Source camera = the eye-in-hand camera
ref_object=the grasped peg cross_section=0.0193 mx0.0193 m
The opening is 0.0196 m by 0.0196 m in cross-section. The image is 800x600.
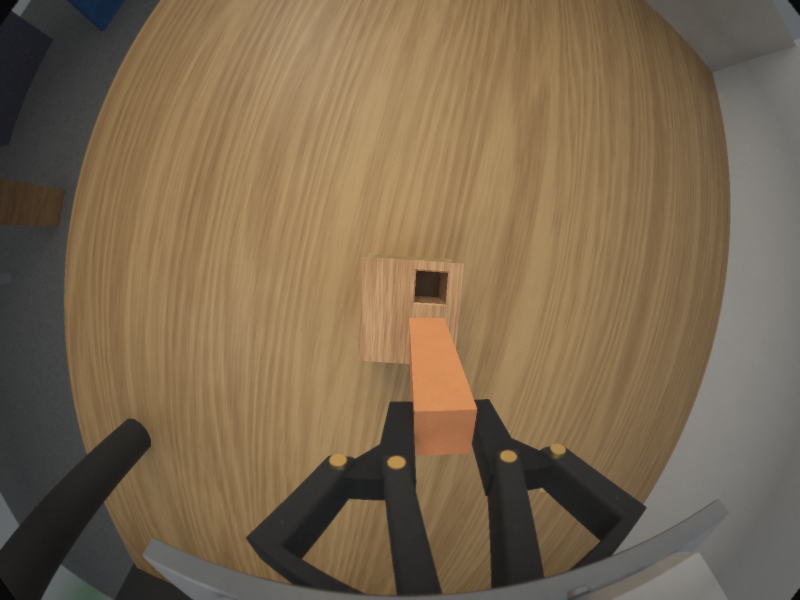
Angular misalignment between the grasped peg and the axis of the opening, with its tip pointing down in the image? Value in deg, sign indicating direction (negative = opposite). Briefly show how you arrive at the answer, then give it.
Tip at (426, 334)
50 mm back along its center line: (434, 380)
If it were straight, that would be at (436, 364)
The difference has a component of 17.0 px down in the image
At about 2.26 px/mm, that's 17.0 / 2.26 = 7.5 mm
Its rear end leans asin(7.5 / 50) = 9° that way, so its tip points up in the image
=> -9
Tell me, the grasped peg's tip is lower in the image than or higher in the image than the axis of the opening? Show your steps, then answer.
Tip at (426, 334), opening at (431, 287)
Gap along the axis ≈ 18.5 mm
Pushed straight in, it lands at (423, 326)
Its miss has a component of 39.2 px down in the image
Scale that way ≈ 1.6 px/mm
Offset = 39.2 / 1.6 = 24.5 mm
=> lower
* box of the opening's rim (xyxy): [414, 270, 448, 304]
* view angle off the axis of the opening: 8°
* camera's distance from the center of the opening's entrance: 18.6 cm
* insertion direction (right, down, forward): [-0.01, -0.14, 0.99]
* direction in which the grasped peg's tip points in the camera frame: [0.00, -0.29, 0.96]
